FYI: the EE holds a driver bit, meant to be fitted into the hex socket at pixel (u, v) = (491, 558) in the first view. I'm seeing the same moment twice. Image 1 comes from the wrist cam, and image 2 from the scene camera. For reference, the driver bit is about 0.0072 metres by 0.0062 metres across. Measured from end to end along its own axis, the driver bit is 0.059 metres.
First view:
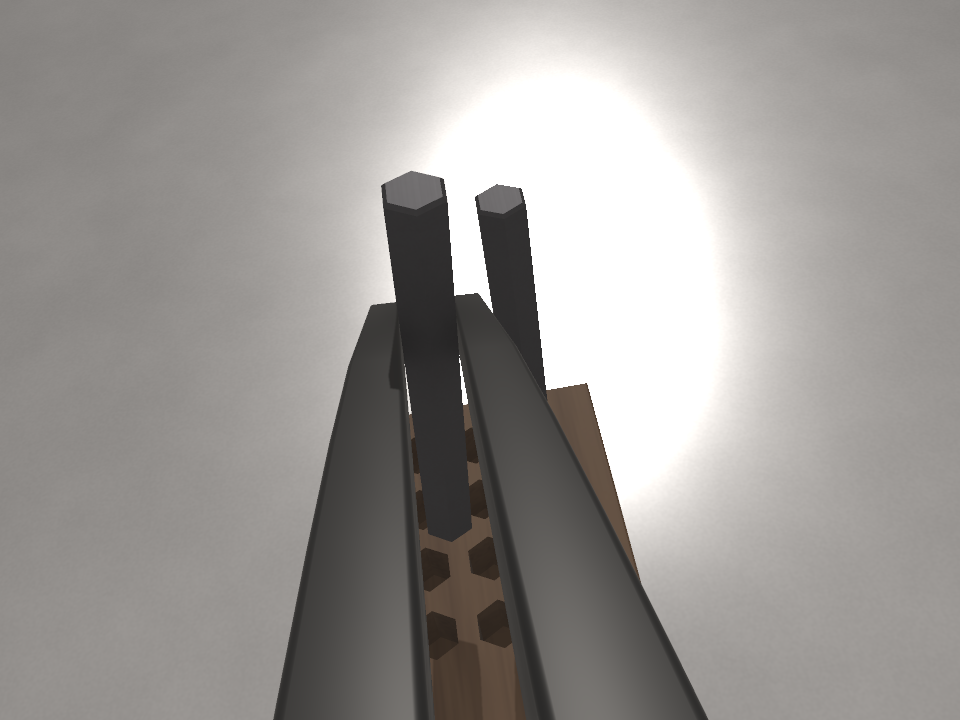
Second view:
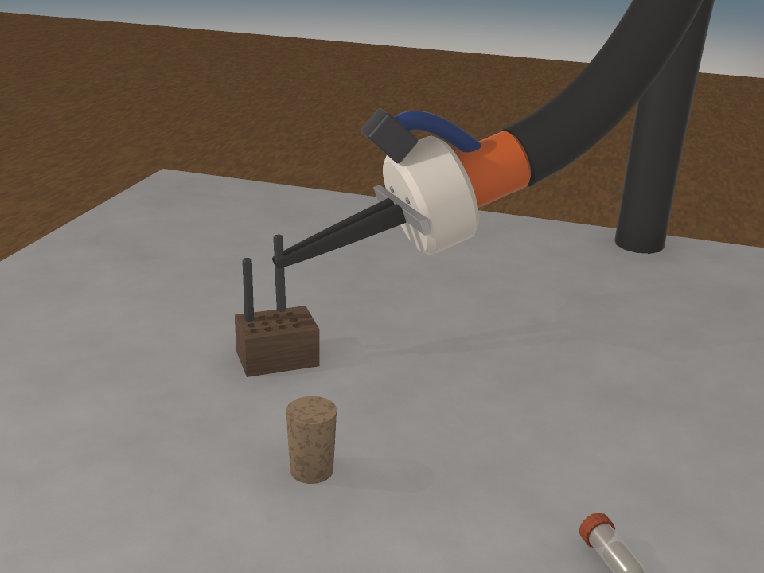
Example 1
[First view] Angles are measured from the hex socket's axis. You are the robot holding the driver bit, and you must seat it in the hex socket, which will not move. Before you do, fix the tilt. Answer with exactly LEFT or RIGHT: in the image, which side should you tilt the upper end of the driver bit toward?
LEFT
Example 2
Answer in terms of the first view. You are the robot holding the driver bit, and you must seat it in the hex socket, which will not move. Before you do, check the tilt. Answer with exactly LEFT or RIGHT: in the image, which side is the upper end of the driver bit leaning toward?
RIGHT
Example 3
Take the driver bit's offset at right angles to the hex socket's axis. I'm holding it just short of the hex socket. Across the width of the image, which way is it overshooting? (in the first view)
To the left.
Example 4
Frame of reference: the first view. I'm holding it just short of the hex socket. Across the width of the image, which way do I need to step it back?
To the right.
